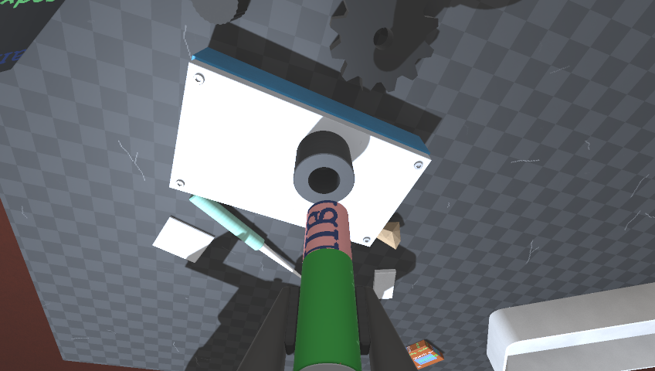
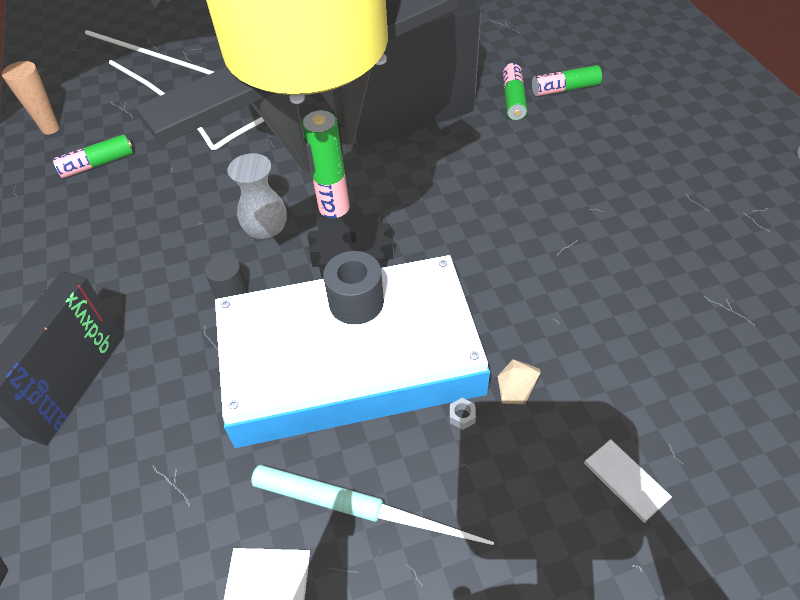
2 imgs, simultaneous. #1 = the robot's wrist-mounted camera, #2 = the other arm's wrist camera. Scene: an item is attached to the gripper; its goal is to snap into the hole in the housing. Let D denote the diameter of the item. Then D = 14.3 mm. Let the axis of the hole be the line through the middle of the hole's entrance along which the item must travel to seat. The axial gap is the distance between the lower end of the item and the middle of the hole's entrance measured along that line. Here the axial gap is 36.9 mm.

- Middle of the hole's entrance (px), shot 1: (324, 180)
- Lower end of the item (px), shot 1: (327, 215)
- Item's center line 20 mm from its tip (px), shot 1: (327, 261)
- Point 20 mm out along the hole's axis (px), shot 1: (325, 207)
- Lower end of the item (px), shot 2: (334, 207)
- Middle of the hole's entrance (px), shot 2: (352, 272)
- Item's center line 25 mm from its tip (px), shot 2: (327, 167)
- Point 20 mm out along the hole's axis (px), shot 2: (348, 245)
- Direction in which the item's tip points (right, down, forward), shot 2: [0.04, 0.58, 0.82]
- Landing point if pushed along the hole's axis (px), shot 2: (342, 259)
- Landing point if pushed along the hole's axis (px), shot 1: (325, 162)

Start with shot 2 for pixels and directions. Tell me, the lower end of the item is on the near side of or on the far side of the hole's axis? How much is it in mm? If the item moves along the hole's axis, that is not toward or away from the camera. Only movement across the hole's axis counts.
9 mm to the far side

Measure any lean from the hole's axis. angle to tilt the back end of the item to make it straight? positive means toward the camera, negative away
-2°
